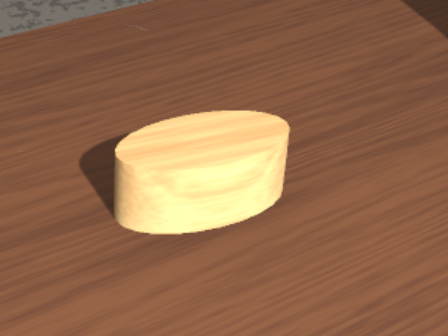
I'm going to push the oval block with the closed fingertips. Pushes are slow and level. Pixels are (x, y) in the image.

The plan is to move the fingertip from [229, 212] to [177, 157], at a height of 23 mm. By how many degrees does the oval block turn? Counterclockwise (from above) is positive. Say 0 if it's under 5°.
-28
